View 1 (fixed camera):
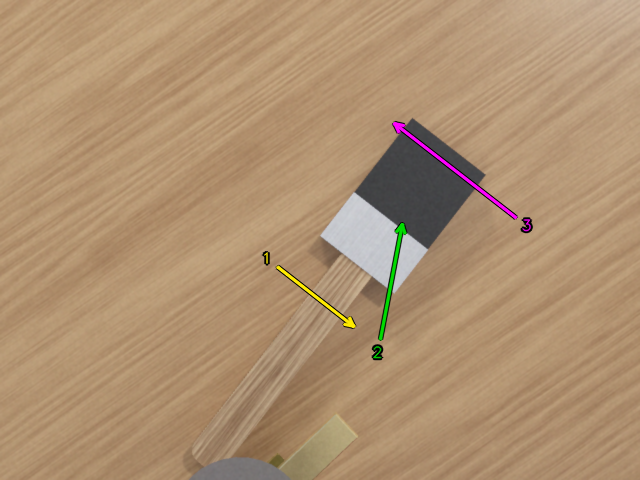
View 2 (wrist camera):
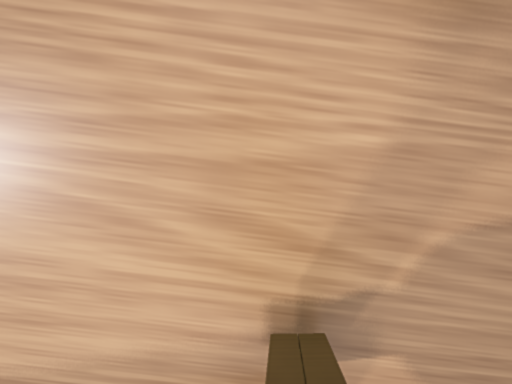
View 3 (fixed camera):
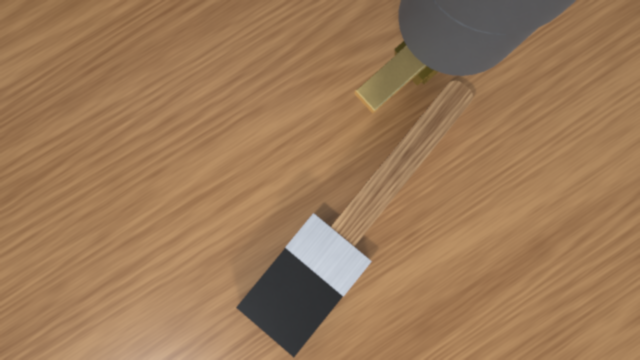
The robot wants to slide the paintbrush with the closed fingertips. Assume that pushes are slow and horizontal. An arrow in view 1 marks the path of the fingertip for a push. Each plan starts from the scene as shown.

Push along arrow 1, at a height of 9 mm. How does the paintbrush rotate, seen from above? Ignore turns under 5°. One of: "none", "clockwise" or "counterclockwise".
counterclockwise

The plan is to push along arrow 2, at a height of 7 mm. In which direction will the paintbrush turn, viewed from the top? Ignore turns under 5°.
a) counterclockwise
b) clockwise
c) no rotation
a
